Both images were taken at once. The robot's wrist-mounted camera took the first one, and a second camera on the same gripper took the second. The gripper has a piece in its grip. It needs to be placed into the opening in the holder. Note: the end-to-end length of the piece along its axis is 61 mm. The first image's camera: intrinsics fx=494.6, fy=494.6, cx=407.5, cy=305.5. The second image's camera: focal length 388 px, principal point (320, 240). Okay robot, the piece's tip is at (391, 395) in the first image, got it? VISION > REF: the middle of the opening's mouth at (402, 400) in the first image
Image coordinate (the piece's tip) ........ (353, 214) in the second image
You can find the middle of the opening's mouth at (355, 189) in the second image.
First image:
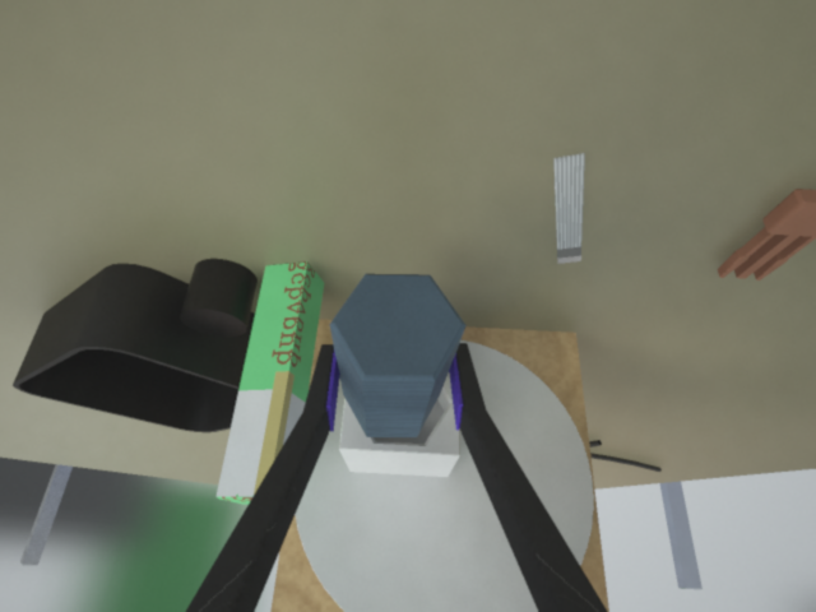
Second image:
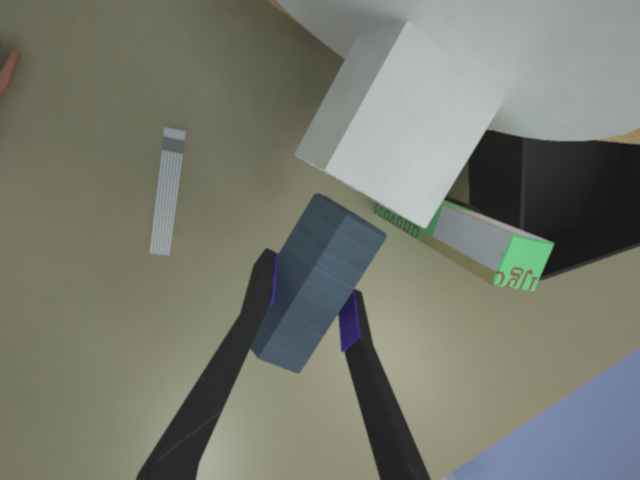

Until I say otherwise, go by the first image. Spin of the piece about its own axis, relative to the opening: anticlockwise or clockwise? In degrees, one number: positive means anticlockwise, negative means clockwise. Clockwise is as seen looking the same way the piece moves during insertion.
3.8

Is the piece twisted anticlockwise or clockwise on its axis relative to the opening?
anticlockwise

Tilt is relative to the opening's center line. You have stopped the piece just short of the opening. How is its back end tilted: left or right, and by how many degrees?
Right, 2.2°

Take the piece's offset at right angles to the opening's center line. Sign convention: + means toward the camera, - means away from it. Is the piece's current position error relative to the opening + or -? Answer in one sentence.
The error is +.

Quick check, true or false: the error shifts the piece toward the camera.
True

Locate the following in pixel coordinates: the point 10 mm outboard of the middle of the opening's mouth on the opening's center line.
(402, 392)

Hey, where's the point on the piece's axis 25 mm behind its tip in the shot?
(394, 372)

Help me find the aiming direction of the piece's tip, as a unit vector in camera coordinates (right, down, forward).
[-0.06, 0.46, 0.89]

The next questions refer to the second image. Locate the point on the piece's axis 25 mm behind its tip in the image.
(319, 269)

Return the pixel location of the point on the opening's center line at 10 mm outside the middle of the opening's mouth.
(342, 213)

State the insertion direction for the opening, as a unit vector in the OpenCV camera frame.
[0.49, -0.86, -0.14]

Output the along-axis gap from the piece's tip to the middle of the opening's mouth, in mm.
8.2

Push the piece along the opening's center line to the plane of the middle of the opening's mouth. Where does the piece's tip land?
(364, 194)

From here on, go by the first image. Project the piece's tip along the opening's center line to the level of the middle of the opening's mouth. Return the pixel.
(392, 402)
